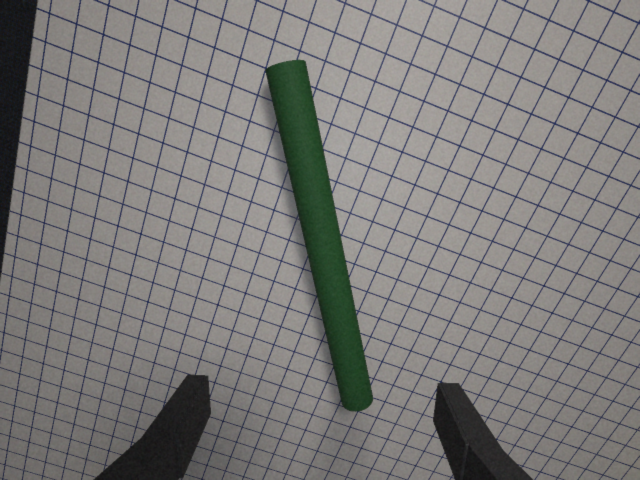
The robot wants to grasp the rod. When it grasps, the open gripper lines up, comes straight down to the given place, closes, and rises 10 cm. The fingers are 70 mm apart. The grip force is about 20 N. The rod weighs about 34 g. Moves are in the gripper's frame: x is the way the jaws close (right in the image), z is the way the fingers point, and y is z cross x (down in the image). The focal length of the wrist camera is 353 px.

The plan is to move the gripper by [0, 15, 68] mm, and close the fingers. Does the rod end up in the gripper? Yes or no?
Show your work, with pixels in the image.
Open fingertips: [255, 326] and [392, 330]
Their height above the table: 7 mm
Way in: clear.
The fingers overlap it by 10 mm from their tips.
Width at the pads: 18 mm
Once gripped, the pads press on it head-on.
Weight: about 34 g
Center of mass: [326, 254], 41 mm horizontally from the middle of where it's gripped
The pads can hold that.
Answer: Yes

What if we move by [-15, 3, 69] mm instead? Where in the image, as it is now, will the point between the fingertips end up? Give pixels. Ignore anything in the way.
[293, 306]
